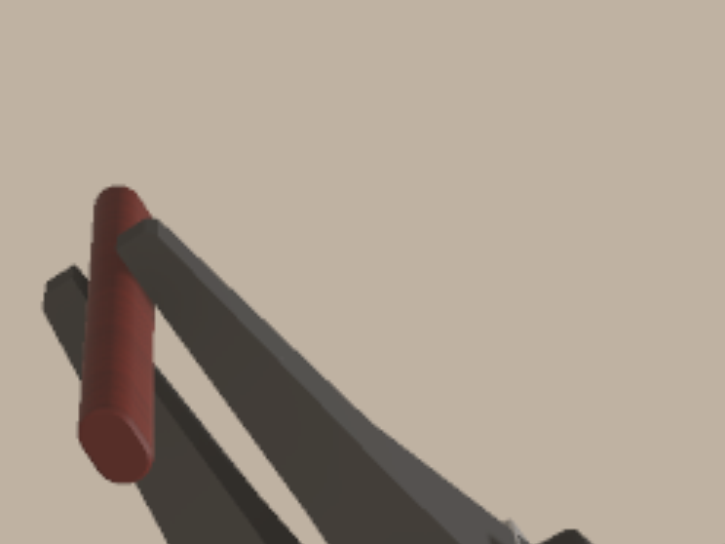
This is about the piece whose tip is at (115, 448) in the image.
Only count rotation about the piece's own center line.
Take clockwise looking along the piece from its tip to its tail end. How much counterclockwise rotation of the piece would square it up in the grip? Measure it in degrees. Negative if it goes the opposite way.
4

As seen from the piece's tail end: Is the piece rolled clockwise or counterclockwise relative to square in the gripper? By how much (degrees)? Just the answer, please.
Counterclockwise, 4 degrees
